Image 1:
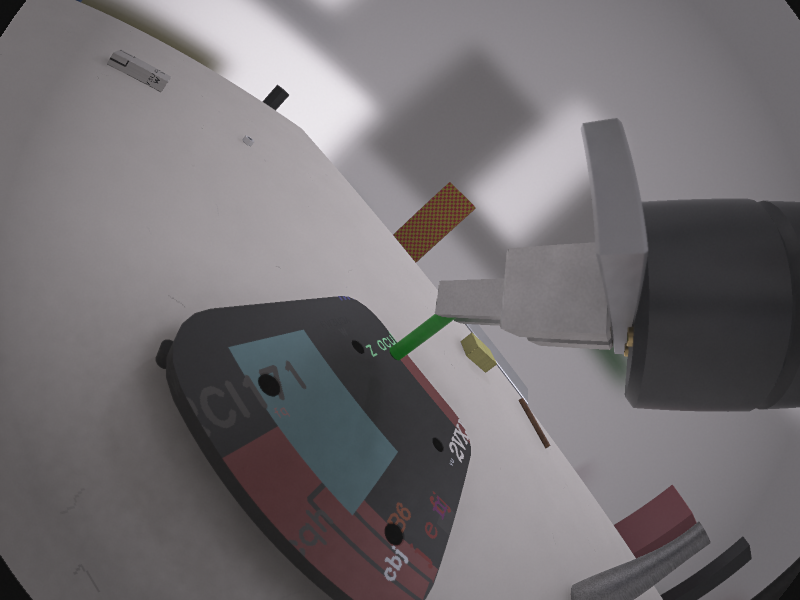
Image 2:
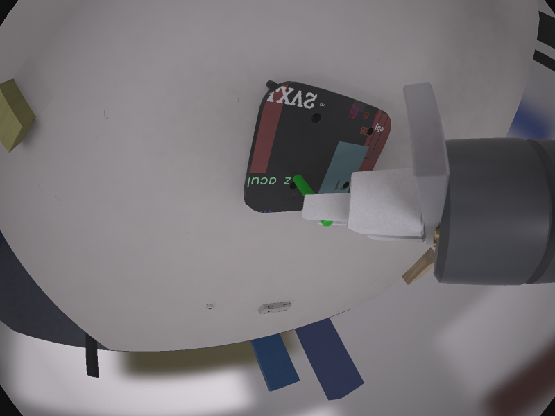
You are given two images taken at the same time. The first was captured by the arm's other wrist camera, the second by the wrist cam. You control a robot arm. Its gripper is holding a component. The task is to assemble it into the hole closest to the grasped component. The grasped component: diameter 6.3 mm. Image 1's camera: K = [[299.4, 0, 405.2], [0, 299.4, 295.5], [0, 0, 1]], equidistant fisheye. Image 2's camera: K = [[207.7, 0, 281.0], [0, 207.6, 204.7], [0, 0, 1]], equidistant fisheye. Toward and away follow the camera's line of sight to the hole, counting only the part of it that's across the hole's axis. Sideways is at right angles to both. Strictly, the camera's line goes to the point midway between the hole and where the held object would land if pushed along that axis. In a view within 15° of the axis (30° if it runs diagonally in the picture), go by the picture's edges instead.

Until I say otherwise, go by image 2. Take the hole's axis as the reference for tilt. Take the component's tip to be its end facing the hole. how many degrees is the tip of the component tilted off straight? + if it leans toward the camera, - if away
-3.9°
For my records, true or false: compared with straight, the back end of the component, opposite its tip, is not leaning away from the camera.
True
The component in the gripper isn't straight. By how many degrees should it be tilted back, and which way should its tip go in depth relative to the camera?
3.9°, tip toward the camera
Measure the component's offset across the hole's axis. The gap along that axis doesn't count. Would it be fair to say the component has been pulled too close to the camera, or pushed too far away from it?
pulled
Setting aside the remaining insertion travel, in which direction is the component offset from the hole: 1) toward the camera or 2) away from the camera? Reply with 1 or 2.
1
